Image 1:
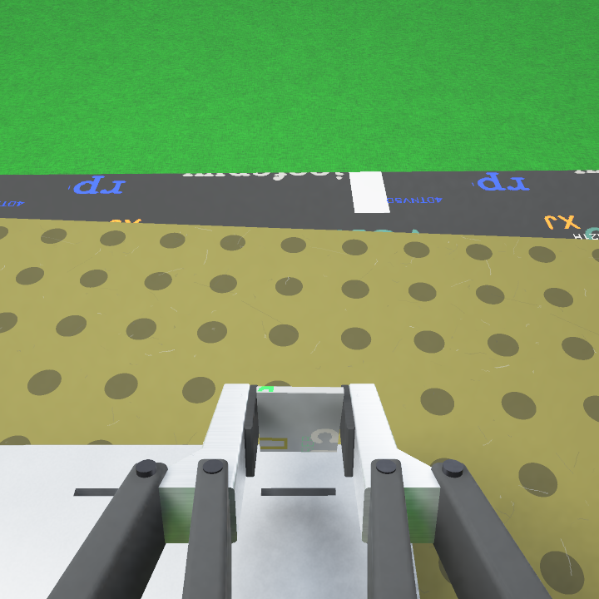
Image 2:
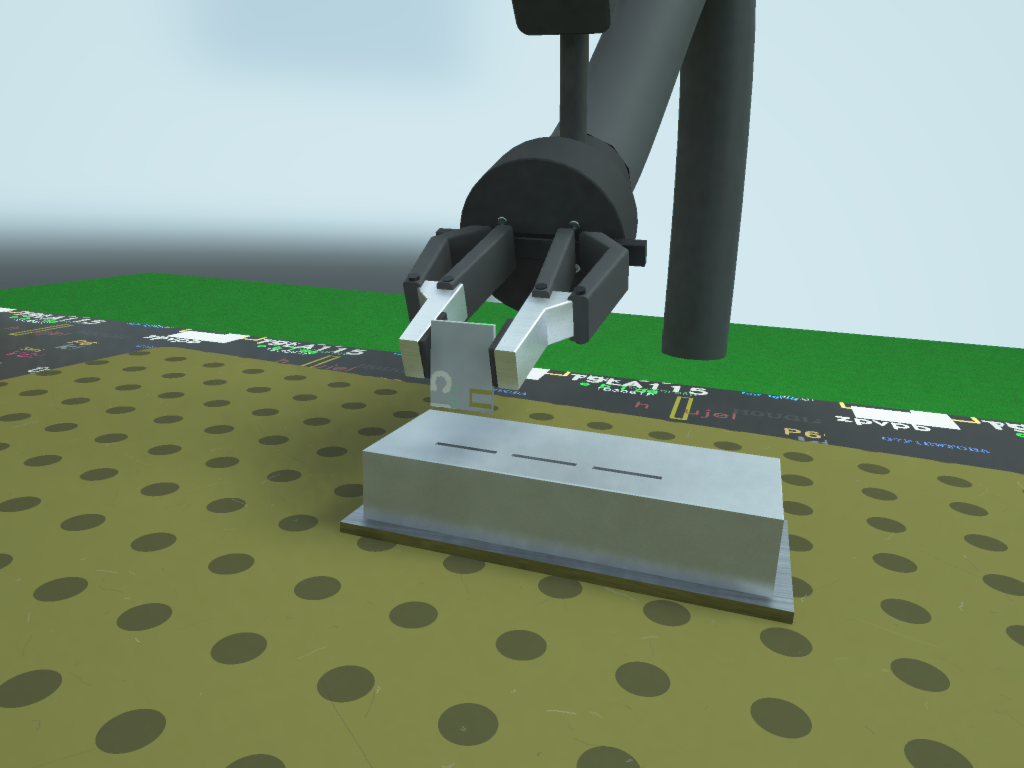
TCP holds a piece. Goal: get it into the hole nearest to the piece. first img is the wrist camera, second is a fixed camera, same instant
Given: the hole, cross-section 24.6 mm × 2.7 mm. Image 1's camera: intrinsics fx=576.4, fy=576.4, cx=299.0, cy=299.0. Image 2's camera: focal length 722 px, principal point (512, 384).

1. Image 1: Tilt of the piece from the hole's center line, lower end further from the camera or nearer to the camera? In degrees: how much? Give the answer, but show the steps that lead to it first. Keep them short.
Lower end at (298, 449)
30 mm back along its center line: (300, 393)
If it were straight, that would be at (298, 391)
The difference has a component of 2.5 px nearer to the camera
At about 2.91 px/mm, that's 2.5 / 2.91 = 0.9 mm
Its rear end leans asin(0.9 / 30) = 2° that way, so its lower end points further from the camera
So: Further, 2°
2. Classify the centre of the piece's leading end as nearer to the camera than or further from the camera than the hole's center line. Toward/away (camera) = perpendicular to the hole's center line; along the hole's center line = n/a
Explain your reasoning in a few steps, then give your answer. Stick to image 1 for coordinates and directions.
Image 1: lower end at (298, 449), hole at (298, 491)
Image 2: lower end at (461, 409), hole at (466, 447)
Let g be the gap along the axis, d the offset away from image 1's camera, and s the offset to the right in image 1
s ≈ 0.0 mm
In image 1 it looks 12.7 mm out along the axis: 0.46 g + 0.89 d = 12.7
In image 2 it looks 14.0 mm out along the axis: 0.94 g - 0.32 d + 0.12 s = 14.0
Solving: g = 16.8 mm, d = 5.6 mm
So: Further
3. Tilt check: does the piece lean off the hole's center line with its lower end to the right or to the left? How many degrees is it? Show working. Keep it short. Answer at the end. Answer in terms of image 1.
Lower end at (298, 449)
30 mm back along its center line: (300, 393)
If it were straight, that would be at (298, 391)
The difference has a component of 1.9 px to the right
At about 3.6 px/mm, that's 1.9 / 3.6 = 0.5 mm
Its rear end leans asin(0.5 / 30) = 1° that way, so its lower end points to the left
So: Left, 1°
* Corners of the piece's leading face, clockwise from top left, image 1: (260, 445), (336, 446), (336, 452), (260, 451)
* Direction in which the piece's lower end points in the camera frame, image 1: [-0.02, 0.70, 0.71]
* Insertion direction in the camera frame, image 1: [0.00, 0.72, 0.69]
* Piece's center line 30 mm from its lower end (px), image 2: (462, 327)
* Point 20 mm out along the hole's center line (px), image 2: (467, 396)
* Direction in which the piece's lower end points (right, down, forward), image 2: [-0.03, 0.97, 0.22]
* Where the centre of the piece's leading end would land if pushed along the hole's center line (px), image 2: (460, 452)
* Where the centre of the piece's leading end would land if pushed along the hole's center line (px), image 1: (298, 476)
